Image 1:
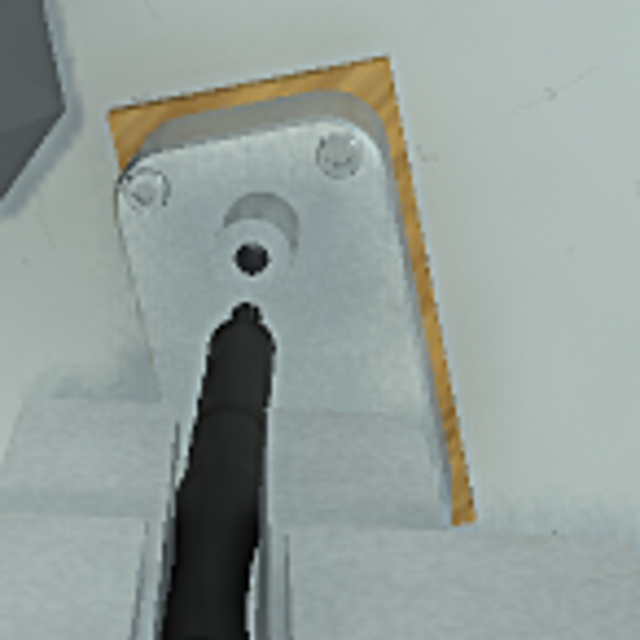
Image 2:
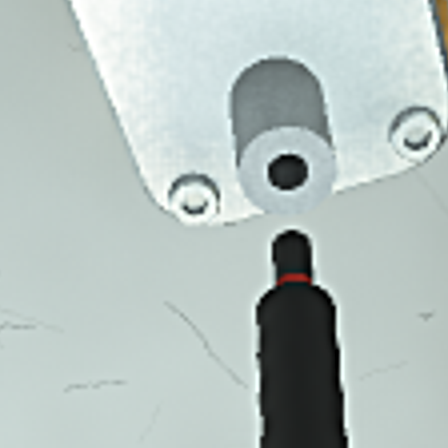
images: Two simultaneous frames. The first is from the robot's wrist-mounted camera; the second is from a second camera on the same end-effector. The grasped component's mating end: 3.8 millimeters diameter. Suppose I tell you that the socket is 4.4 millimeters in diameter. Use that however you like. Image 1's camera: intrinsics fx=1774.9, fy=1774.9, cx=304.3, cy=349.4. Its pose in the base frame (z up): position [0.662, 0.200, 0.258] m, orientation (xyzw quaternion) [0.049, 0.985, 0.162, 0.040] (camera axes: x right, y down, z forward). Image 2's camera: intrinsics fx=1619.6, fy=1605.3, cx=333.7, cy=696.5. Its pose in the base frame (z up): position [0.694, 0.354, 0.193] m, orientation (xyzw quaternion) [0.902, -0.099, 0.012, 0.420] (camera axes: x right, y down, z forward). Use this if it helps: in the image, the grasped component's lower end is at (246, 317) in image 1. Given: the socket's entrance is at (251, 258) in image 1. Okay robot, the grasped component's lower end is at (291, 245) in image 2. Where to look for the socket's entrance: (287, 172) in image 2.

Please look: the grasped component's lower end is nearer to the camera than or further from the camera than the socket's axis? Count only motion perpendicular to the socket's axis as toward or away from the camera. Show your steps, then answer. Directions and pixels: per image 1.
Image 1: tip at (246, 317), socket at (251, 258)
Image 2: tip at (291, 245), socket at (287, 172)
Let g be the gap along the axis, d the offset away from image 1's camera, and s the offset to the right in image 1
s ≈ 1.5 mm
In image 1 it looks 6.9 mm out along the axis: 0.29 g + 0.96 d - 0.01 s = 6.9
In image 2 it looks 6.9 mm out along the axis: 0.52 g - 0.8 d - 0.3 s = 6.9
Solving: g = 17.2 mm, d = 2.0 mm
Final answer: Further
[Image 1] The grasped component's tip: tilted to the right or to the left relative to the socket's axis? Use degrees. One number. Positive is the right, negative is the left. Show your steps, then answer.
Tip at (246, 317)
50 mm back along its center line: (223, 485)
If it were straight, that would be at (195, 482)
The difference has a component of 26.8 px to the right
At about 10.8 px/mm, that's 26.8 / 10.8 = 2.5 mm
Its back end leans asin(2.5 / 50) = 3° that way, so its tip points to the left
Final answer: -3
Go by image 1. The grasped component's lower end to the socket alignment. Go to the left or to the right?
Left
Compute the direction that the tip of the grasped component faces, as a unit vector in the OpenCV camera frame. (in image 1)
[0.01, -0.33, 0.94]
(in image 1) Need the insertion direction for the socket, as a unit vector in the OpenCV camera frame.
[0.06, -0.32, 0.94]
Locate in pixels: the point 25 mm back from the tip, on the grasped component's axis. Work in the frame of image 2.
(301, 409)
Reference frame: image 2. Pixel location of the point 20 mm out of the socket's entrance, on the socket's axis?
(305, 282)
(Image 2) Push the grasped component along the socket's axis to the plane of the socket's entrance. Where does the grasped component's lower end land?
(277, 152)
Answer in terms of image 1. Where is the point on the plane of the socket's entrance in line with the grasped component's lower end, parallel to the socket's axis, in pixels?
(258, 276)
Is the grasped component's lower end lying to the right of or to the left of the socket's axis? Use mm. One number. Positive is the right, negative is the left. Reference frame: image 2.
-0.7
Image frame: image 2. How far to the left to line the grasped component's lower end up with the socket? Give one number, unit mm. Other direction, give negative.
-0.7
